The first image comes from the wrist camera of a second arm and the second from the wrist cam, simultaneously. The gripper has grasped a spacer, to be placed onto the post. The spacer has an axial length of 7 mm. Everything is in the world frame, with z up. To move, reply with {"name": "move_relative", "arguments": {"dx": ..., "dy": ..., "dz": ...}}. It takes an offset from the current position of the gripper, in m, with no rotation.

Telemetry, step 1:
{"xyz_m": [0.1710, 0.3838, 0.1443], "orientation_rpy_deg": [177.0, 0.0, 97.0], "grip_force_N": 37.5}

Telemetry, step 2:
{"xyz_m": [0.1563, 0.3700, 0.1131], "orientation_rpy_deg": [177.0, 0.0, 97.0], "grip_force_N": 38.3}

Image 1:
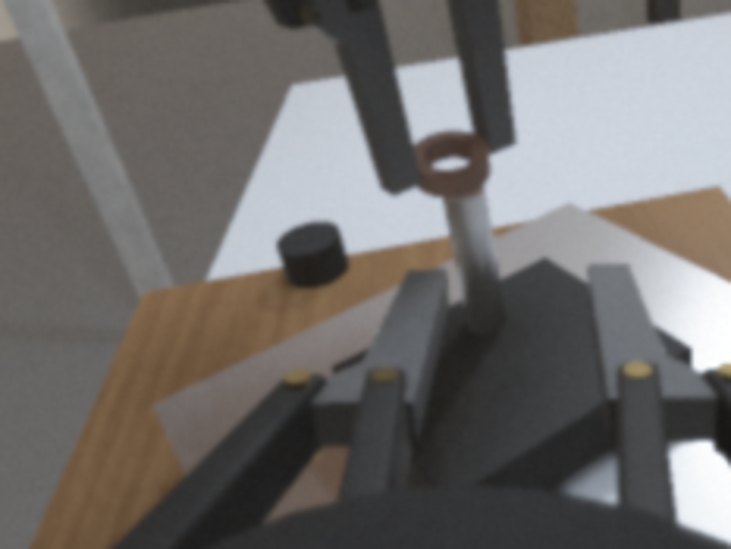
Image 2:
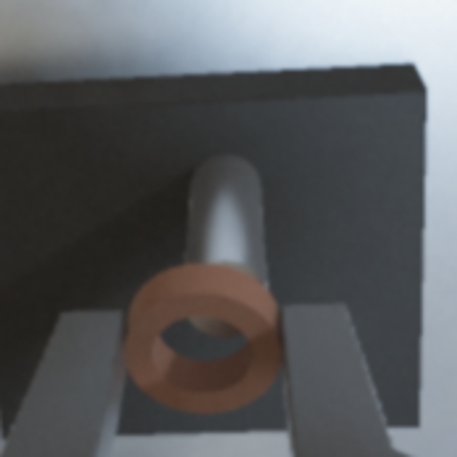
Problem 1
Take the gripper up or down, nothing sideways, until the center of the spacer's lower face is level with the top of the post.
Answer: {"name": "move_relative", "arguments": {"dx": 0.0000, "dy": 0.0000, "dz": -0.0069}}
